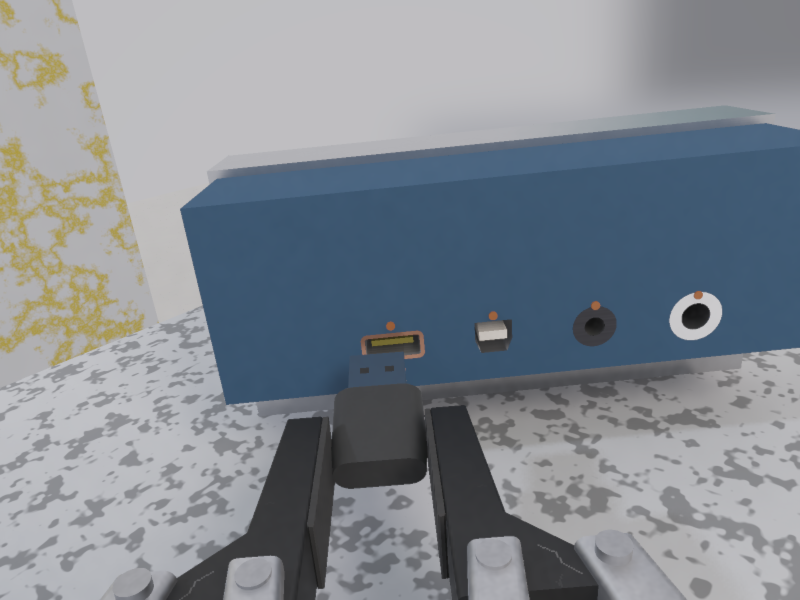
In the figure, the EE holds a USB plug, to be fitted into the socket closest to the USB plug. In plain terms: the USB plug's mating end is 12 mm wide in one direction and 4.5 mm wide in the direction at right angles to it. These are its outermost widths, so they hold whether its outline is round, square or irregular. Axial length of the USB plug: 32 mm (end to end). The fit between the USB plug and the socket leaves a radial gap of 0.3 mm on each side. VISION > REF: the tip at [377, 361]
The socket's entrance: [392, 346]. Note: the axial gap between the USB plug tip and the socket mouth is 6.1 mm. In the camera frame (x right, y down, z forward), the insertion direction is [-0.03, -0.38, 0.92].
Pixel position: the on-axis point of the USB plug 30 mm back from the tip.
[379, 465]
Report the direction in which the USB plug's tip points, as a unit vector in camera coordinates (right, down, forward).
[-0.05, -0.54, 0.84]
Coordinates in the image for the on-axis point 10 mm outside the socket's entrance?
[394, 367]
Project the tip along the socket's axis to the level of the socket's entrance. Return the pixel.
[377, 348]
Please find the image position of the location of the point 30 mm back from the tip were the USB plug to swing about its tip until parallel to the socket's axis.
[377, 441]
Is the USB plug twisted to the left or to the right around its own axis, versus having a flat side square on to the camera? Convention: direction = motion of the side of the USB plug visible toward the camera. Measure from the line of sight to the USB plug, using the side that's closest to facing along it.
left
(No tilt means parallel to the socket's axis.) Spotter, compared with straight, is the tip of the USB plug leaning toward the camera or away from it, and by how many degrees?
Toward the camera, 11°
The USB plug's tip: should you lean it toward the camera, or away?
away
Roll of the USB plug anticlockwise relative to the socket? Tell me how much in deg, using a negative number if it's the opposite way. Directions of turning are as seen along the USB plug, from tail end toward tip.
-1
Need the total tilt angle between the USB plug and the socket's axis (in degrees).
11°
